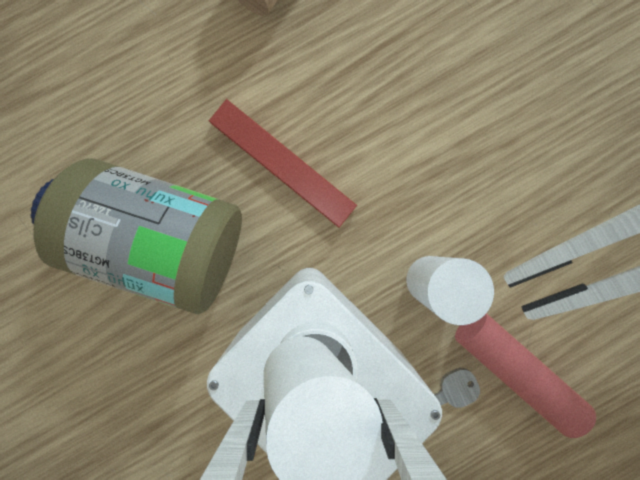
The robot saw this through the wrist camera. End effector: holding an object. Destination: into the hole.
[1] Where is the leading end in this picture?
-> (300, 373)
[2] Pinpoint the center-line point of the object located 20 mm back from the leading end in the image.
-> (309, 395)
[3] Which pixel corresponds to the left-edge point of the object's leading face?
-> (263, 375)
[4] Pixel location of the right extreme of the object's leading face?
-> (335, 371)
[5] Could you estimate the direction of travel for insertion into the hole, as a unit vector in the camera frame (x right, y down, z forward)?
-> [-0.01, 0.00, 1.00]
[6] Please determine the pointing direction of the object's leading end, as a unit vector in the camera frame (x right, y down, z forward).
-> [-0.19, 0.01, 0.98]
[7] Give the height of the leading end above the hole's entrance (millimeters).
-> 4.5
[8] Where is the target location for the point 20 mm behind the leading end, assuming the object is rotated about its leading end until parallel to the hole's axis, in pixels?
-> (298, 396)
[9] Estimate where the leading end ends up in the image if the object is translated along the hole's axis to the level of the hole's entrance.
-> (300, 369)
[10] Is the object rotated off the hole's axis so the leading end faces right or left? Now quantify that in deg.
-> 10 degrees left
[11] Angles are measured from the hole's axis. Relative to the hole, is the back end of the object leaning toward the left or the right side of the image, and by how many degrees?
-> Toward the right side, 10 degrees
